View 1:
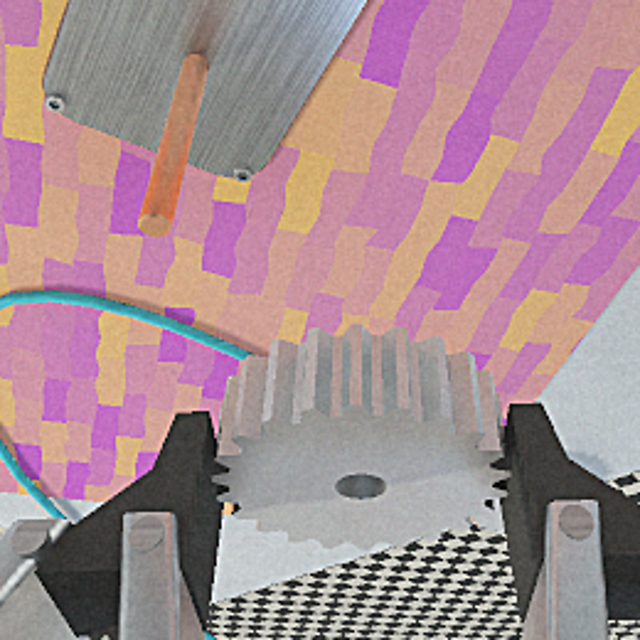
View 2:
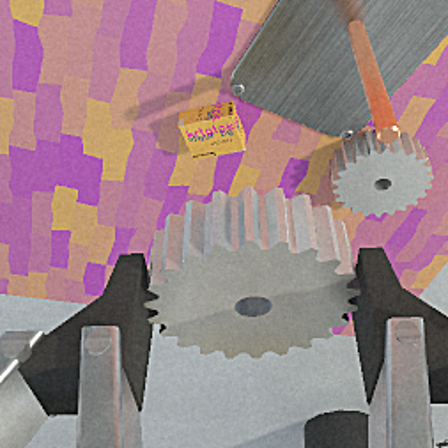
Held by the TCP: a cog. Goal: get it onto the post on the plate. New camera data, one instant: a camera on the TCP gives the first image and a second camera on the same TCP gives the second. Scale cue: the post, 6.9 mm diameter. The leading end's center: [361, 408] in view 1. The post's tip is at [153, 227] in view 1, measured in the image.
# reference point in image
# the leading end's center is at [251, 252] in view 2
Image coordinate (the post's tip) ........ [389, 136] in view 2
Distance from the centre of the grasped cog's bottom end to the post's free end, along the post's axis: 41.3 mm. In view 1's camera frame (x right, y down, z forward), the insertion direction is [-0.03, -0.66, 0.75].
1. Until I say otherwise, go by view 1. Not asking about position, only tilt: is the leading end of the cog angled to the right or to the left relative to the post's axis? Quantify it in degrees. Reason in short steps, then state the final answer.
Leading end at [361, 408]
10 mm back along its center line: [361, 464]
If it were straight, that would be at [362, 464]
The difference has a component of 1.4 px to the left
At about 6.21 px/mm, that's 1.4 / 6.21 = 0.2 mm
Its back end leans asin(0.2 / 10) = 1° that way, so its leading end points to the right
Final answer: right, 1 degree
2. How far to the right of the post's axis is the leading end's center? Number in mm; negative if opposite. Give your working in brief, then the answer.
Leading end at [361, 408], post at [153, 227]
Gap along the axis ≈ 41.3 mm
Pushed straight on, it lands at [357, 232]
Its miss has a component of 203.0 px to the right
Scale that way ≈ 4.86 px/mm
Offset = 203.0 / 4.86 = 41.8 mm
Final answer: 41.8
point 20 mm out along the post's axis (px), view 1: [134, 304]
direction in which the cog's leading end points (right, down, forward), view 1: [0.00, -0.66, 0.75]
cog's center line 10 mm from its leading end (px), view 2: [252, 291]
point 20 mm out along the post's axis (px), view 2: [405, 187]
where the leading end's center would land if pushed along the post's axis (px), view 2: [248, 132]
